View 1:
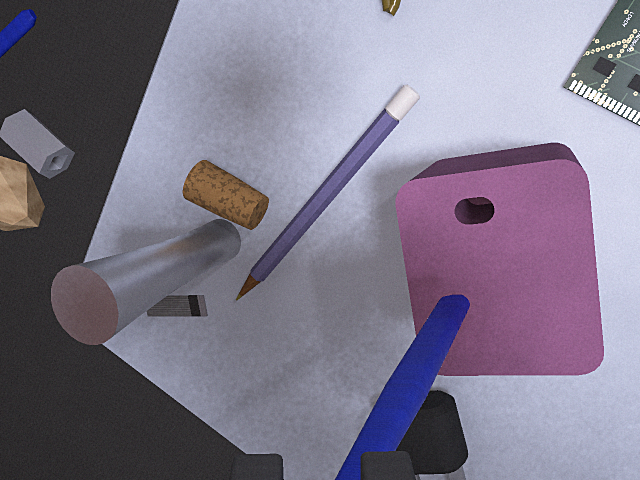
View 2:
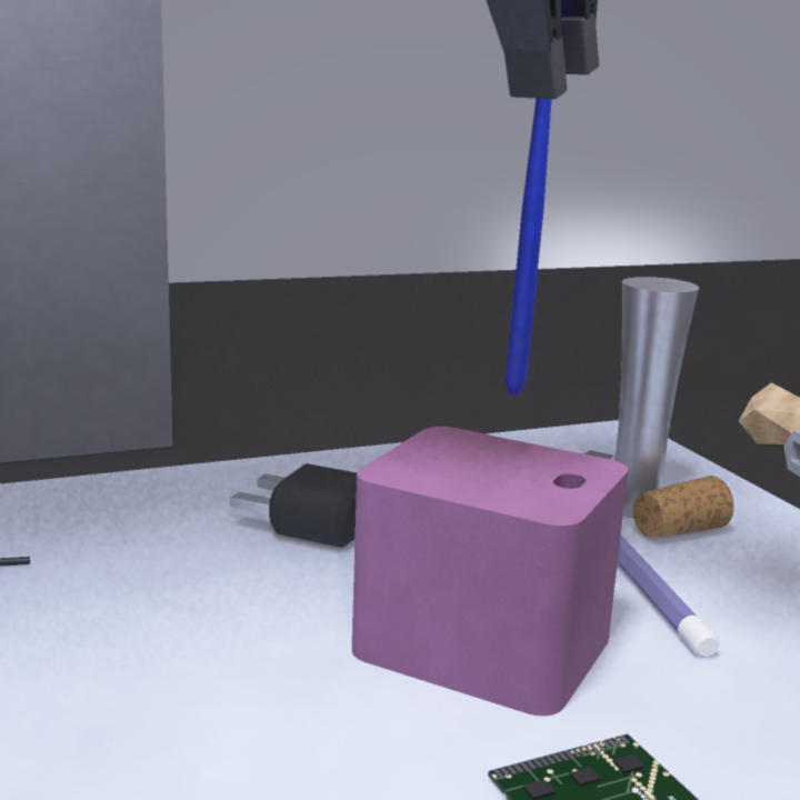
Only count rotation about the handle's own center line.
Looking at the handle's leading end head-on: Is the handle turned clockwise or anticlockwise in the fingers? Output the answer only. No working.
Clockwise
